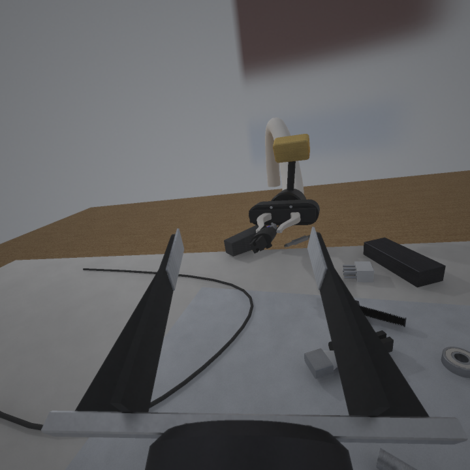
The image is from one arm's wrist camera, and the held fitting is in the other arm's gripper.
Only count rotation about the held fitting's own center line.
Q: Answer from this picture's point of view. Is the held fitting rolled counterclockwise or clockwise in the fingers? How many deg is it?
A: 23.8° counterclockwise
